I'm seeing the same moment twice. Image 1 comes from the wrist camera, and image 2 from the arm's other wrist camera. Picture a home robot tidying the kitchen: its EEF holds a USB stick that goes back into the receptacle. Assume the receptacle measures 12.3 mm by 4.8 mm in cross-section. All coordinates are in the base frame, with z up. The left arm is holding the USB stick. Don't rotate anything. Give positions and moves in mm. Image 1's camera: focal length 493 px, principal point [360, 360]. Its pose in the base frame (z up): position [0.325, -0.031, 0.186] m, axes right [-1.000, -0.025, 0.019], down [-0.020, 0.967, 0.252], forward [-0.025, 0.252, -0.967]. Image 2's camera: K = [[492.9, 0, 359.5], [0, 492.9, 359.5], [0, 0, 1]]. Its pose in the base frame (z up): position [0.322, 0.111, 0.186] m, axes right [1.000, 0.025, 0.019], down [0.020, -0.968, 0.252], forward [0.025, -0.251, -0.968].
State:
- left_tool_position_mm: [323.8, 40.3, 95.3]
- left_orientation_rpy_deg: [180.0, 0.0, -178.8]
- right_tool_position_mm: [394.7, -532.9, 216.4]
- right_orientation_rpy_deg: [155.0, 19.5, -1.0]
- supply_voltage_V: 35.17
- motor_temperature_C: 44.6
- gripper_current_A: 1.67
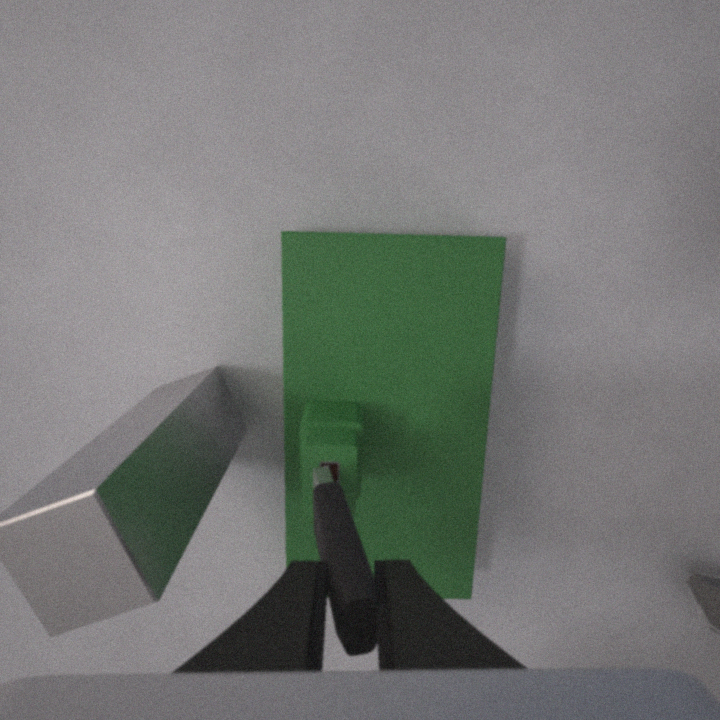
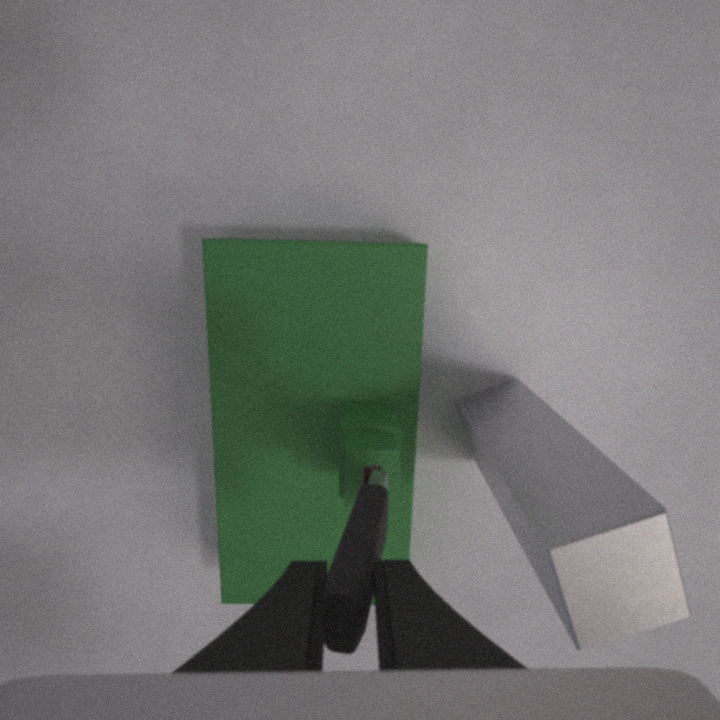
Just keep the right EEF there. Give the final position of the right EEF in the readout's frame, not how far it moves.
[394.7, -532.9, 216.4]
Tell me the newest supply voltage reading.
35.17 V
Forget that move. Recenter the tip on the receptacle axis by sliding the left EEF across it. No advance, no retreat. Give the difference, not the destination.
[-2.3, -0.2, 0.0]
